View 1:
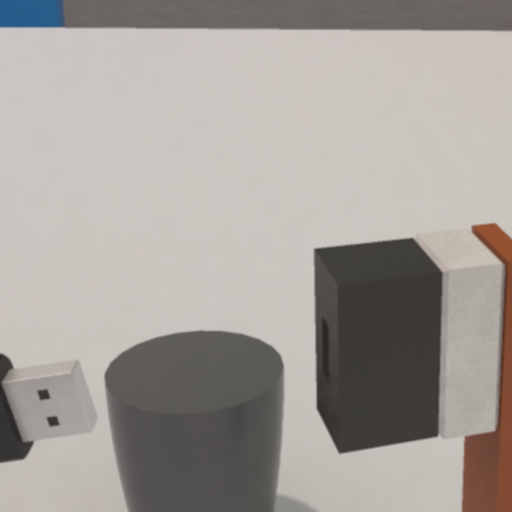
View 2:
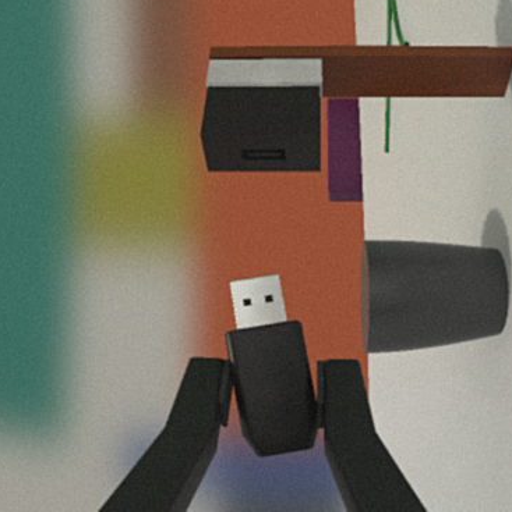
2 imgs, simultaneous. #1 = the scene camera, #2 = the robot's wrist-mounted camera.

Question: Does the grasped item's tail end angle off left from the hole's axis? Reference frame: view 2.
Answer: No

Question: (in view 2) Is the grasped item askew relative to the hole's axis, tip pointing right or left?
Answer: Left

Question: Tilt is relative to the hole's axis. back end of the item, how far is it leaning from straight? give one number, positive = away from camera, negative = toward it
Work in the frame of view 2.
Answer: +18°

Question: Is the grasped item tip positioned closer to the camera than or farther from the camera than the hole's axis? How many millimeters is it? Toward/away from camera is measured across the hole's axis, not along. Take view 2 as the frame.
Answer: Closer, 3.6 mm

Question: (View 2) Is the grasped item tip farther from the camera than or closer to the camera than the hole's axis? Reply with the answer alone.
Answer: Closer
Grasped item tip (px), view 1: (85, 395)
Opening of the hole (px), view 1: (325, 352)
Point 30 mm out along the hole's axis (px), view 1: (157, 375)
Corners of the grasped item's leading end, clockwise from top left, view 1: (79, 358), (99, 418), (92, 433), (71, 372)
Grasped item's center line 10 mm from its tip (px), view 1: (27, 404)
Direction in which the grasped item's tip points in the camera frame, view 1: [0.99, -0.15, -0.02]
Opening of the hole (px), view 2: (263, 154)
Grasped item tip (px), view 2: (254, 279)
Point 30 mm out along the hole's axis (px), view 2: (258, 244)
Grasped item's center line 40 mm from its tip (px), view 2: (283, 439)
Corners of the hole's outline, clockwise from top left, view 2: (241, 149), (285, 149), (285, 160), (242, 160)
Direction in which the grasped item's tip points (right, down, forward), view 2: [-0.18, -0.90, 0.39]
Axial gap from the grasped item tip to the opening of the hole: 42.2 mm
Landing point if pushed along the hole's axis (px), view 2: (262, 146)
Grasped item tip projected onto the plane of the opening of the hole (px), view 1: (330, 360)
